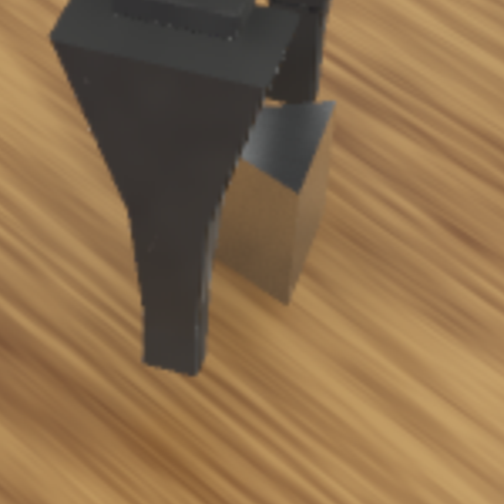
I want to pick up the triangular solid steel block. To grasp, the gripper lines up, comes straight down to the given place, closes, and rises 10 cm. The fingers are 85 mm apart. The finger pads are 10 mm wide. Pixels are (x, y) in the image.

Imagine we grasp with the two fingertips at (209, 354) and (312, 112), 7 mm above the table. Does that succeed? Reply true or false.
true
